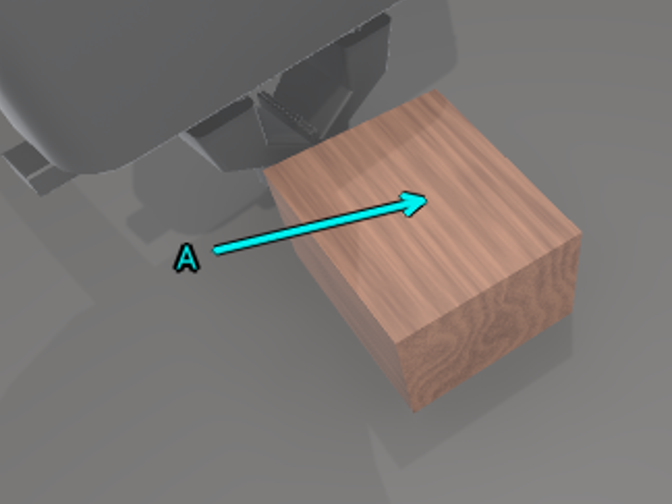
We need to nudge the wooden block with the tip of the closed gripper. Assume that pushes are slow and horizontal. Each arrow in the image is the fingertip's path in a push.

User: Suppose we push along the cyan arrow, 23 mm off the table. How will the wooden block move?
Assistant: It slides, and turns clockwise by about 30° (seen from above).
